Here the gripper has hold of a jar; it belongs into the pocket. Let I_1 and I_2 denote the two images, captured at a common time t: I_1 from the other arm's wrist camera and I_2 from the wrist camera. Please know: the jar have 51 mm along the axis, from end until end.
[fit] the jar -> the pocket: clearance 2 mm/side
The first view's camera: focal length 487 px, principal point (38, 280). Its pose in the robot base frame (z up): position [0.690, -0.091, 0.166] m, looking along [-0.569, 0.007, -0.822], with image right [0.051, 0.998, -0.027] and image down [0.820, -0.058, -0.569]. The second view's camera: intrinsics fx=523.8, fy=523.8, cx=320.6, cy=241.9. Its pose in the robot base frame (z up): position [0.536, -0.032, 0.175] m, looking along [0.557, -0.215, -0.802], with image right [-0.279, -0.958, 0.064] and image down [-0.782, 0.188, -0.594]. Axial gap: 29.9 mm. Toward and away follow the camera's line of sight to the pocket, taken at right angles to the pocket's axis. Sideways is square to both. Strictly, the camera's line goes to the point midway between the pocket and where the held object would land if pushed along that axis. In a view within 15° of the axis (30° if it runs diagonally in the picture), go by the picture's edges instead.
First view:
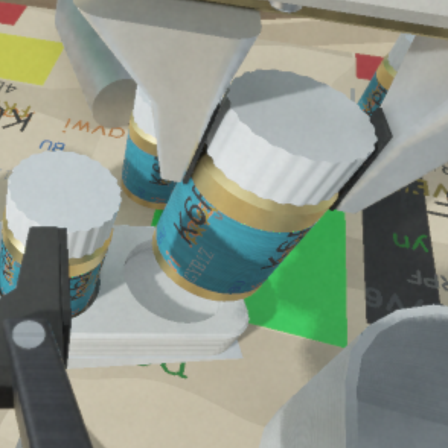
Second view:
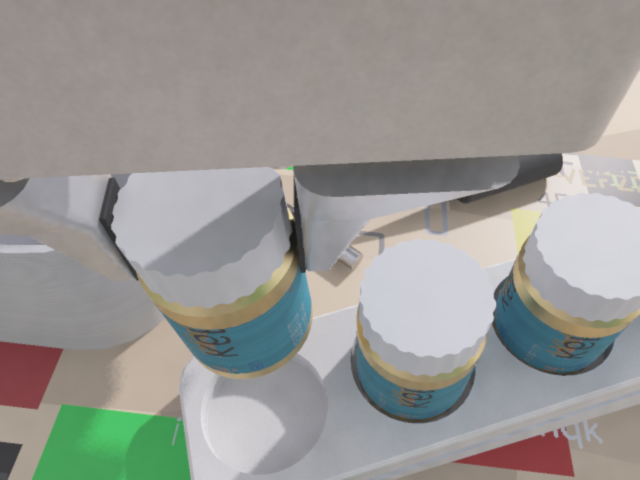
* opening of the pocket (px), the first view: (175, 278)
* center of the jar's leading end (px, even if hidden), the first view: (205, 257)
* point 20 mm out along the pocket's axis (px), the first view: (195, 243)
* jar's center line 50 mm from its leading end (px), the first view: (297, 117)
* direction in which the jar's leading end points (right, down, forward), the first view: [-0.12, 0.57, 0.81]
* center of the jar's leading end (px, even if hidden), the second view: (250, 319)
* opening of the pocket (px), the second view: (264, 406)
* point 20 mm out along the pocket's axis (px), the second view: (252, 383)
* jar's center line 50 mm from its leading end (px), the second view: (199, 205)
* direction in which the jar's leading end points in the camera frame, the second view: [0.08, 0.55, 0.83]
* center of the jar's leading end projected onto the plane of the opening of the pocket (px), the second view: (266, 361)
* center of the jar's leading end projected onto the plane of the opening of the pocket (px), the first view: (172, 309)
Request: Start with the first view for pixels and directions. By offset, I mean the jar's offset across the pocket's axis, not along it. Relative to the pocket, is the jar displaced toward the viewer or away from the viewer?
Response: Toward the viewer
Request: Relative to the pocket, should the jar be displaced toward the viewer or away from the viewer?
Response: Away from the viewer
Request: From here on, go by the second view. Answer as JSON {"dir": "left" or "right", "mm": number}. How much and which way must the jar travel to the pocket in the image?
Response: {"dir": "left", "mm": 6.1}
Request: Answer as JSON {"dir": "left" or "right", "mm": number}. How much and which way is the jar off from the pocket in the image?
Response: {"dir": "right", "mm": 6.1}
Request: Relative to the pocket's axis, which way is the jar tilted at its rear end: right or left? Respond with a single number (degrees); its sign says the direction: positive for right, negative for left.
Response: -1.3
